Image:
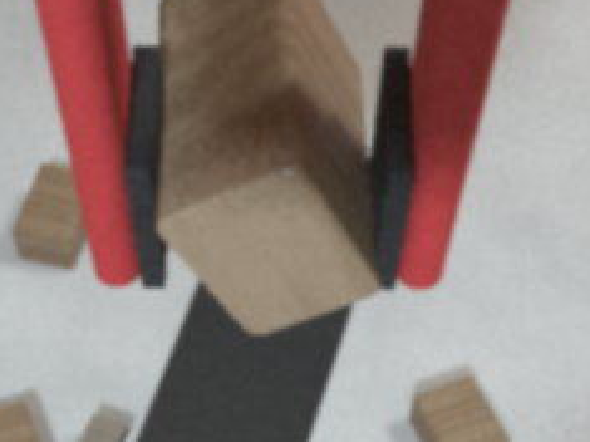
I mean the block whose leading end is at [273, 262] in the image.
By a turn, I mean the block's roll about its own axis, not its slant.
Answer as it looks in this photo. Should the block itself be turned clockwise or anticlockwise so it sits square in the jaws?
clockwise

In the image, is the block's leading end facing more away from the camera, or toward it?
toward

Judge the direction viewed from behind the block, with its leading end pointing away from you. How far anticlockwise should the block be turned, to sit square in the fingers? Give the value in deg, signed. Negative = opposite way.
28

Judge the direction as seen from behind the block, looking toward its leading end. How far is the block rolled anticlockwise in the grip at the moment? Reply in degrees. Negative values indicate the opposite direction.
-28
